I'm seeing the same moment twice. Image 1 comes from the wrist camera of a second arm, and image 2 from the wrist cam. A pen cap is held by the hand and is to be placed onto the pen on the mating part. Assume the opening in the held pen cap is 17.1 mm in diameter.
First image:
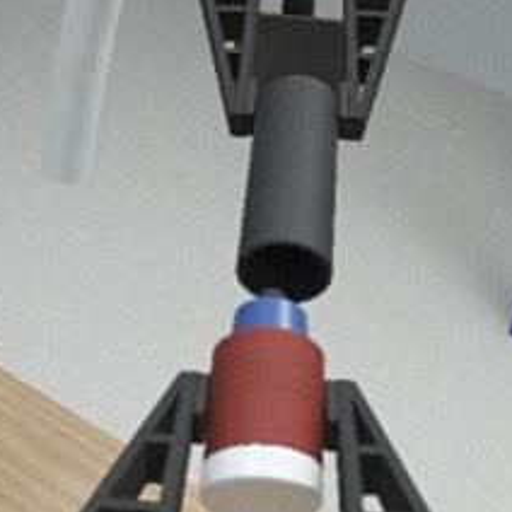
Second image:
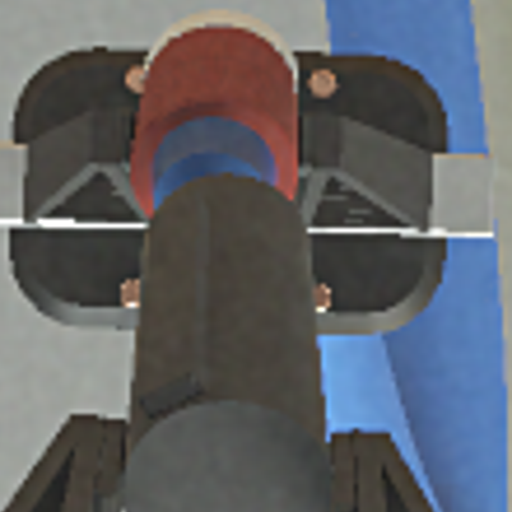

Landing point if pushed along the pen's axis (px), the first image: (282, 295)
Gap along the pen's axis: 5 mm

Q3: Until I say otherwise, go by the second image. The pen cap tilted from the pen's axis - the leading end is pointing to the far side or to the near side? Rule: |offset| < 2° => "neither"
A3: Far side

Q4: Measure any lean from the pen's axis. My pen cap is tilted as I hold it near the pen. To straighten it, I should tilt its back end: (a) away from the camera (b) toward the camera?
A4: a

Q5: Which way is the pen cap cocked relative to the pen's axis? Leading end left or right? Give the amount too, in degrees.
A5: Left, 1°

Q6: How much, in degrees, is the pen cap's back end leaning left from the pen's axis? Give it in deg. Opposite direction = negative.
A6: -1

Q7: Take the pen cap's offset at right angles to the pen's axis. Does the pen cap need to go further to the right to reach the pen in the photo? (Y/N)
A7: N

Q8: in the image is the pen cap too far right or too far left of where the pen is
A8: too far right
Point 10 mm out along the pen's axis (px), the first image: (274, 255)
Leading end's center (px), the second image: (226, 248)
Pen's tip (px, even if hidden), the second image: (209, 226)
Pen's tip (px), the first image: (271, 295)
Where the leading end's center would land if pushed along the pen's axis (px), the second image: (227, 228)
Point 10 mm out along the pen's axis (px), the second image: (206, 267)
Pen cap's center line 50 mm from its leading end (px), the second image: (227, 478)
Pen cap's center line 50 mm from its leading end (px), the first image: (297, 113)
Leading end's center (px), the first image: (283, 274)
